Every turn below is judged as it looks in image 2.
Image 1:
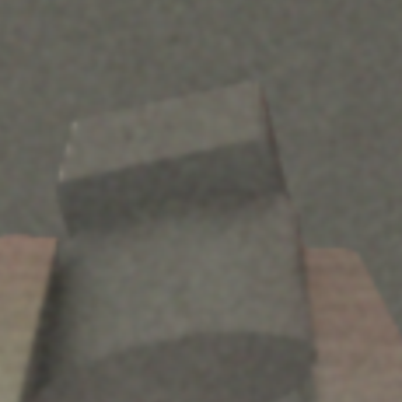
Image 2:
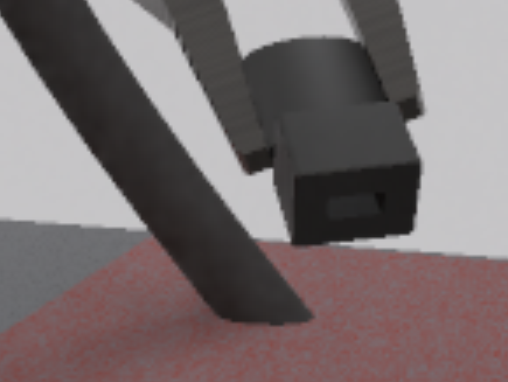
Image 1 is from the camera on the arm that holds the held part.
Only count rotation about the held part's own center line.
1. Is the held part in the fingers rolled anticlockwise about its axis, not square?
no
